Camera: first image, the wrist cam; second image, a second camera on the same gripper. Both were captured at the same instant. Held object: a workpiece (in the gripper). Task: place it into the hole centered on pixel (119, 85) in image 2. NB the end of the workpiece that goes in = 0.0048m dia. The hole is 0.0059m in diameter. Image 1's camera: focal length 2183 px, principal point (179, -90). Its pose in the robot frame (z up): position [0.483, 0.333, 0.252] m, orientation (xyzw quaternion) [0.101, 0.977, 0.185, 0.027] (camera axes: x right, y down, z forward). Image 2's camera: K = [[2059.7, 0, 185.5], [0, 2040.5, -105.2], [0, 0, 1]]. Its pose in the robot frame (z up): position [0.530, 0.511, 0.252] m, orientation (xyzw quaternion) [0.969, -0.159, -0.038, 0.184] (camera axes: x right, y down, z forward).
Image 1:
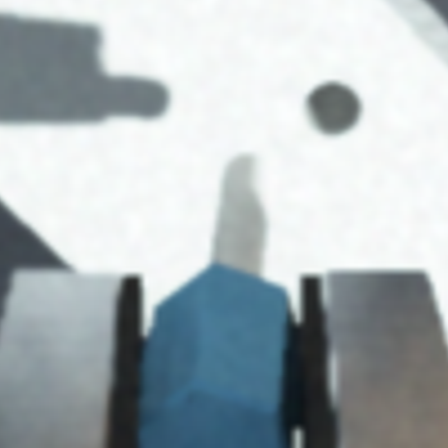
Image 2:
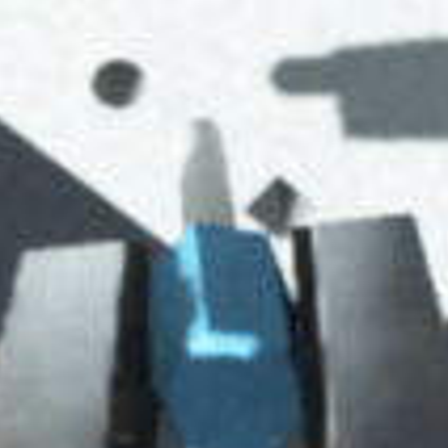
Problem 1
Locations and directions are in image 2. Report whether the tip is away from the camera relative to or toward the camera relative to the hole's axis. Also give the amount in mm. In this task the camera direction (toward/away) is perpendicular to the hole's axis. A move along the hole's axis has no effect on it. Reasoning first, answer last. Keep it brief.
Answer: Image 2: tip at (197, 136), hole at (119, 85)
Image 1: tip at (248, 173), hole at (331, 109)
Let g be the gap along the axis, d the offset away from image 2's camera, and s the offset to the right in image 2
s ≈ 7.8 mm
In image 2 it looks 4.1 mm out along the axis: 0.45 g + 0.89 d - 0.04 s = 4.1
In image 1 it looks 4.8 mm out along the axis: 0.45 g - 0.85 d - 0.26 s = 4.8
Solving: g = 12.6 mm, d = -1.4 mm
Final answer: Toward, 1.4 mm

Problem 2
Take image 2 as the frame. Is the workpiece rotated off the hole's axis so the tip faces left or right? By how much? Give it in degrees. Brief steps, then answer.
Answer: Tip at (197, 136)
30 mm back along its center line: (222, 311)
If it were straight, that would be at (194, 313)
The difference has a component of 27.8 px right
At about 12.46 px/mm, that's 27.8 / 12.46 = 2.2 mm
Its tail end leans asin(2.2 / 30) = 4° that way, so its tip points left
Final answer: Left, 4 deg
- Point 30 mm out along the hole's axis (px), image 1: (350, 277)
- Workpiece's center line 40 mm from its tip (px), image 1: (214, 438)
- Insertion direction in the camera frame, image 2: [0.01, -0.37, 0.93]
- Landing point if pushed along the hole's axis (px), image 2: (198, 76)
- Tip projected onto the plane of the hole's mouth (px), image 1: (246, 109)

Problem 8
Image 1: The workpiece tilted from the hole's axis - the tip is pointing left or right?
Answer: Right

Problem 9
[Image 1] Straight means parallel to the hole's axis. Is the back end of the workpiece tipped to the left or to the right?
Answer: left
